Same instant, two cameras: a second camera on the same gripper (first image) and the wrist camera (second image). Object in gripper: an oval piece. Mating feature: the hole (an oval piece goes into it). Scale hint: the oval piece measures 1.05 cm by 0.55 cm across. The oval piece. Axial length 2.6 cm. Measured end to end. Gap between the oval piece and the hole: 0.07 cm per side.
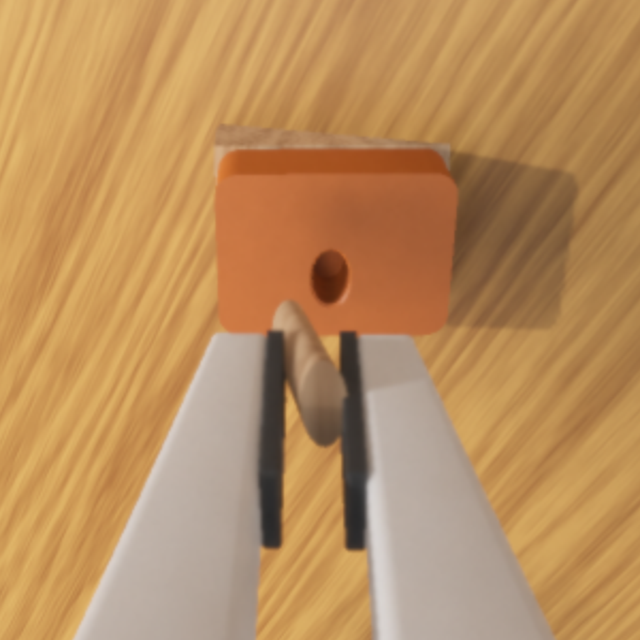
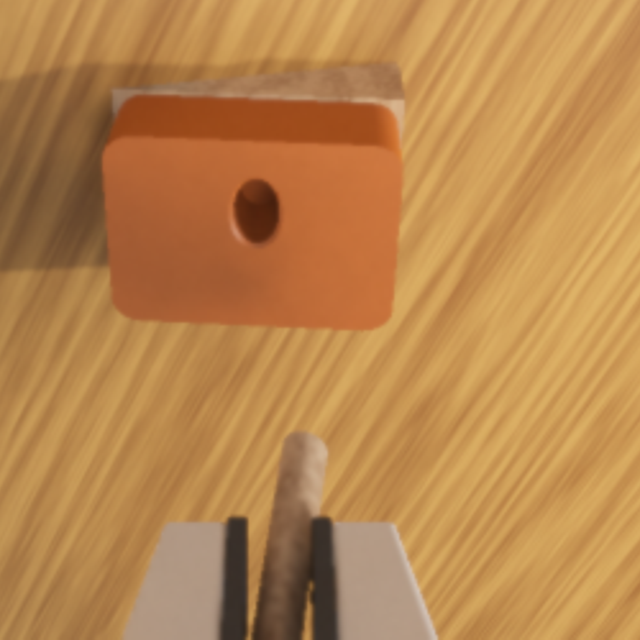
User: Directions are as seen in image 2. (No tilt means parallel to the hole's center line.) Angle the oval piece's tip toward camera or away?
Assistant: away
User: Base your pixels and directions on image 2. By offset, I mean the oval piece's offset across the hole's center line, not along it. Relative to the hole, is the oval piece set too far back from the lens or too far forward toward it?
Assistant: Too far back from the lens, 10.1 mm.
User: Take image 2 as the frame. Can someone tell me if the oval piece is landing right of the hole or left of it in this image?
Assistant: It's landing right of it.
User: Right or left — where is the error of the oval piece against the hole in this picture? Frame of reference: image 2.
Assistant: Right
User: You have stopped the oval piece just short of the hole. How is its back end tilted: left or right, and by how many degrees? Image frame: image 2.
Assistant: Left, 6.6°
